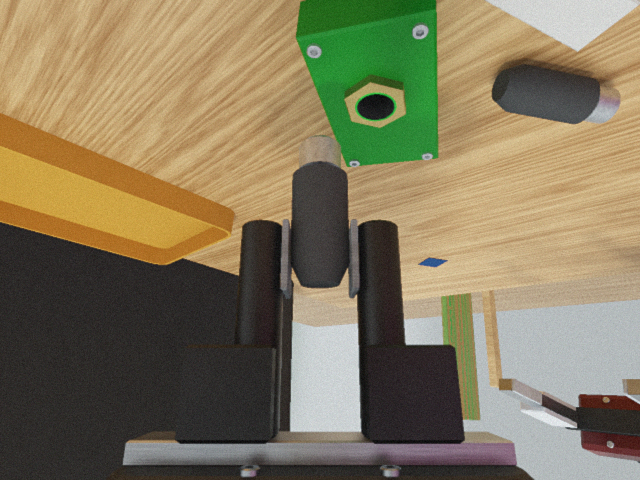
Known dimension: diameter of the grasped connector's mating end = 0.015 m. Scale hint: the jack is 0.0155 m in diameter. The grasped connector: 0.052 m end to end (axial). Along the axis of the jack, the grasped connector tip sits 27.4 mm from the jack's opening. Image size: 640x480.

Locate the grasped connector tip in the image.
(320,143)

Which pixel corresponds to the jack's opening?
(375,107)

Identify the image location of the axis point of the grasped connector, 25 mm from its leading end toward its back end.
(320,206)

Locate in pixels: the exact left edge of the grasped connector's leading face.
(305,143)

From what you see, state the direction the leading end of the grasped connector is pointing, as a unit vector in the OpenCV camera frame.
[0.00, -0.95, 0.31]

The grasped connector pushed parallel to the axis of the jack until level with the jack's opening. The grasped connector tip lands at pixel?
(325,84)

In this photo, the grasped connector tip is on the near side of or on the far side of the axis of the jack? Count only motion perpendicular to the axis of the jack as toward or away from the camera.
Near side

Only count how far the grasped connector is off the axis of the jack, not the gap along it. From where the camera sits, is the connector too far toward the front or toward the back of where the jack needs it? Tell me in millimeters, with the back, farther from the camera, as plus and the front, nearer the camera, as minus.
-12 mm

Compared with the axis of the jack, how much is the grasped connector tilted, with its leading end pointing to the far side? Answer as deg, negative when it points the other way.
-3.9
